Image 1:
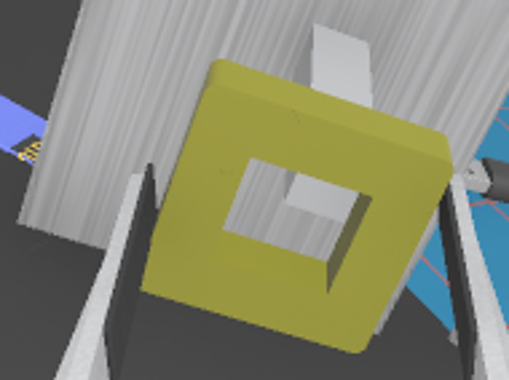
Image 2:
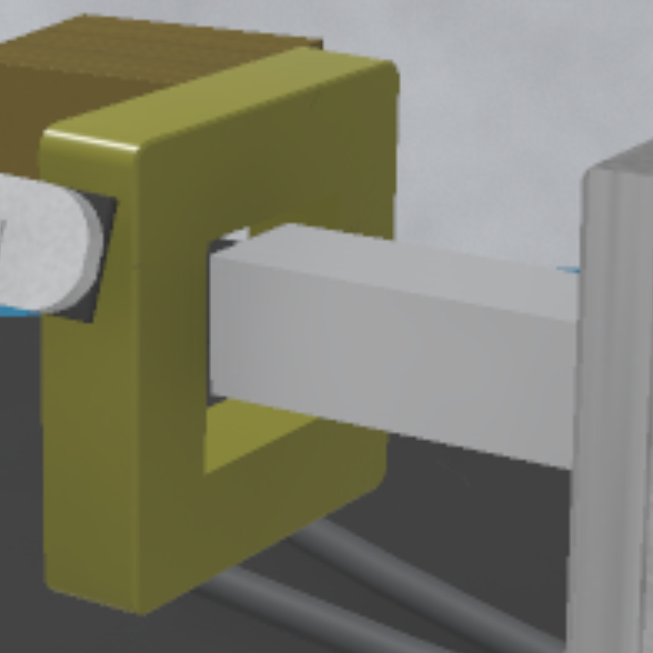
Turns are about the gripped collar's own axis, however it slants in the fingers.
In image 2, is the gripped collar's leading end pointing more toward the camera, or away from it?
toward

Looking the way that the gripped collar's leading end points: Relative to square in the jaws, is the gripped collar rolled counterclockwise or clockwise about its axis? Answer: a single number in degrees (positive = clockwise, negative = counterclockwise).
+21
